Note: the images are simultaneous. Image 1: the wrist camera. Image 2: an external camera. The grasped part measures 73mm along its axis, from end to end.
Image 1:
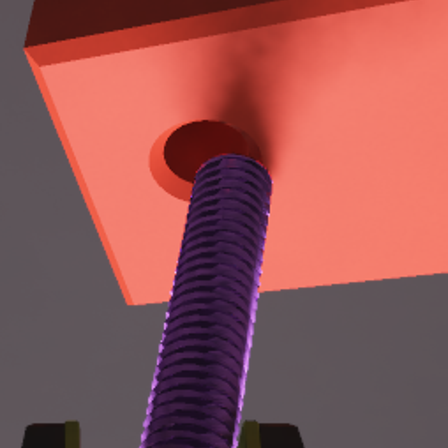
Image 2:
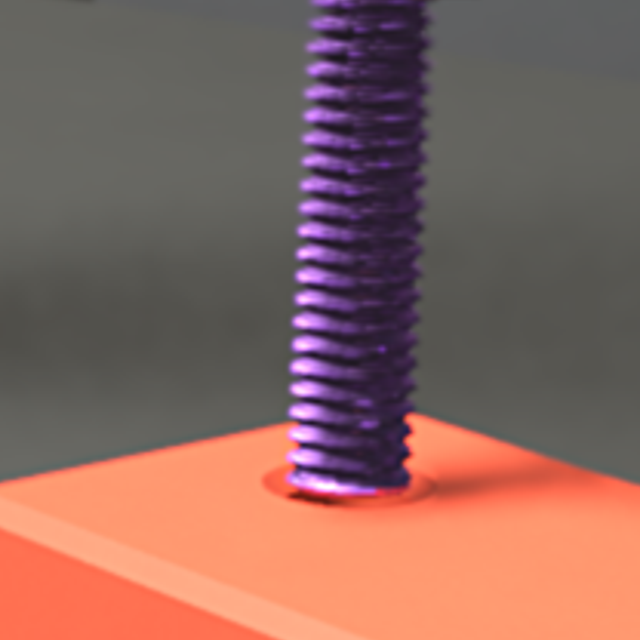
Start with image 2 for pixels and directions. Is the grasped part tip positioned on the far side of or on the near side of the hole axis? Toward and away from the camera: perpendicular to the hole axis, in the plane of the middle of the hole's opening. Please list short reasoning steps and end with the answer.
Image 2: tip at [348, 485], hole at [349, 483]
Image 1: tip at [233, 182], hole at [205, 163]
Let g be the gap along the axis, d the offset away from image 2's camera, and s the offset to the right in image 2
s ≈ 0.0 mm
In image 2 it looks -0.2 mm out along the axis: 0.96 g + 0.28 d = -0.2
In image 1 it looks 4.4 mm across the axis (right is positive): -0.9 d + 0.45 s = 4.4
Solving: g = 1.2 mm, d = -4.9 mm
Answer: Near side

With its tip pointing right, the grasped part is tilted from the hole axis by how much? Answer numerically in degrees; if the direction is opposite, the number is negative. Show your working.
Tip at [348, 485]
30 mm back along its center line: [366, 165]
If it were straight, that would be at [358, 169]
The difference has a component of 7.6 px right
At about 10.97 px/mm, that's 7.6 / 10.97 = 0.7 mm
Its rear end leans asin(0.7 / 30) = 1° that way, so its tip points left
Answer: -1

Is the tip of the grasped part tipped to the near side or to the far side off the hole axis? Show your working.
If it were straight, the grasped part would be seen about 74° from end-on
It's seen about 78° from end-on
Its rear end leans 78 - 74 = 4° to the far side, so its tip points to the near side
Answer: Near side
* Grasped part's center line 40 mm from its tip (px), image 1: [197, 391]
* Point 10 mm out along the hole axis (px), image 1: [200, 213]
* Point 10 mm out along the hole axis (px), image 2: [352, 381]
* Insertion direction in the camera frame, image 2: [-0.01, 0.97, 0.24]
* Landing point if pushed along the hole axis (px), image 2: [348, 498]
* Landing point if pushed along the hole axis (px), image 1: [233, 176]
